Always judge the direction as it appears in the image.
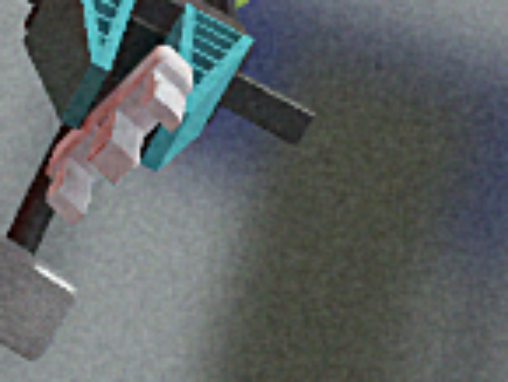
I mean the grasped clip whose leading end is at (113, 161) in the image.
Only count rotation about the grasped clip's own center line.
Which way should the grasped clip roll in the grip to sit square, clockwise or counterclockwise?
counterclockwise
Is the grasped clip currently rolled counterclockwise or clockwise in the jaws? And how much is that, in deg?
clockwise, 16°
